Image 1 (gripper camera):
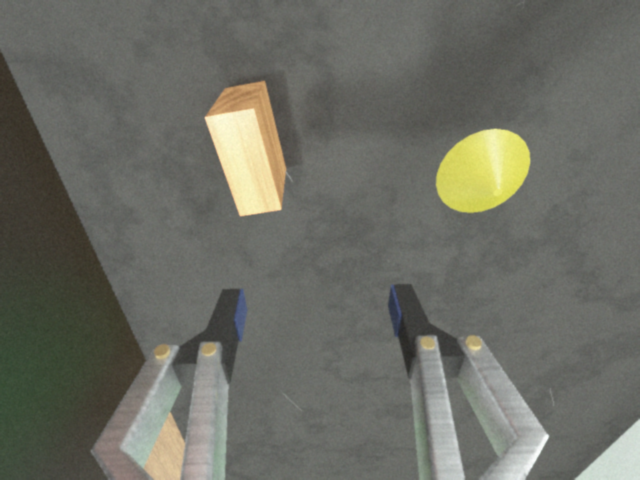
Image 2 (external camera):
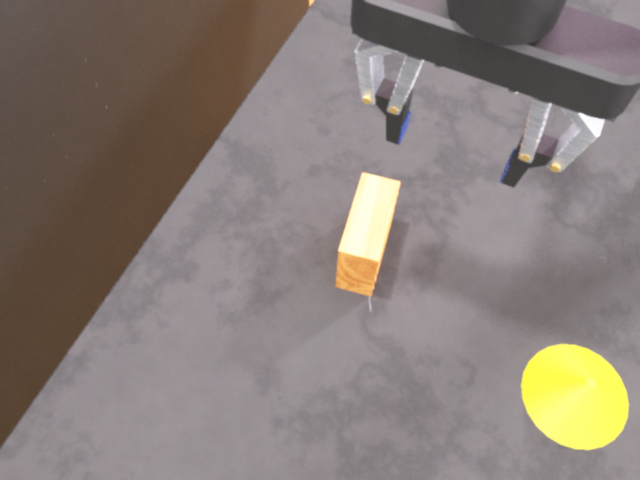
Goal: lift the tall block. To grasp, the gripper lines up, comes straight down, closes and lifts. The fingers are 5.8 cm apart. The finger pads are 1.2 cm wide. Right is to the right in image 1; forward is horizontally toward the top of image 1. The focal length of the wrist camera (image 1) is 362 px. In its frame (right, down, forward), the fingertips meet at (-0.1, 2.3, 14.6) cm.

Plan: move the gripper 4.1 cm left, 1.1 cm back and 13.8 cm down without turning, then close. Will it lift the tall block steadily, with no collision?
Yes

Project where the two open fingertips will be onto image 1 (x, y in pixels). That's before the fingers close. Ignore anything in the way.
(217, 172) and (297, 170)
